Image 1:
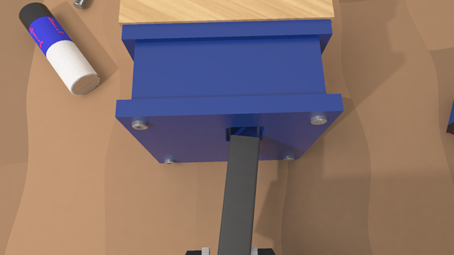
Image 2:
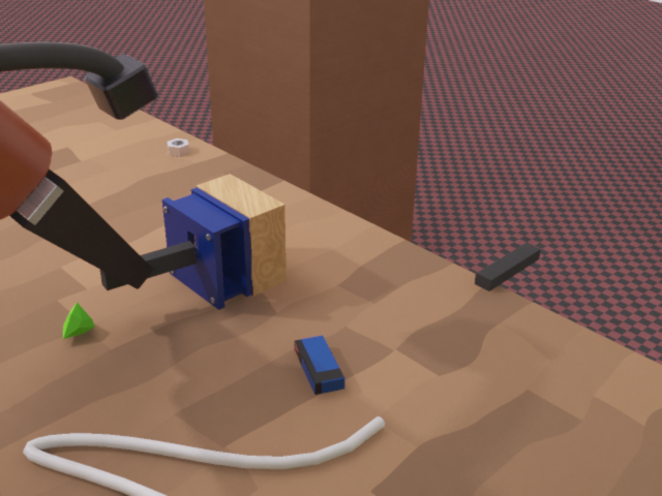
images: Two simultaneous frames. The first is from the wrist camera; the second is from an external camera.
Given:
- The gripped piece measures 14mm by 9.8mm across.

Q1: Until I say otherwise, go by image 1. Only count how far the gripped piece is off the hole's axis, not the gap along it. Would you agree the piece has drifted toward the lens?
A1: No
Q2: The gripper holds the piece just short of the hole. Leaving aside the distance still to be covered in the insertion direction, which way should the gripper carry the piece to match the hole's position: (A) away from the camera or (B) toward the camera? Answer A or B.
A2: B
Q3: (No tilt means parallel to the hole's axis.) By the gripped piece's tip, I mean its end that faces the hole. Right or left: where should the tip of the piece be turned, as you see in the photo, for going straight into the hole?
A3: left
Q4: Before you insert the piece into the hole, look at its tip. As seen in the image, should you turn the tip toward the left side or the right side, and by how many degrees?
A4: The left side, 8 degrees
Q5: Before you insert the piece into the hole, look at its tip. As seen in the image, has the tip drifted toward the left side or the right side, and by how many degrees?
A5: The right side, 8 degrees
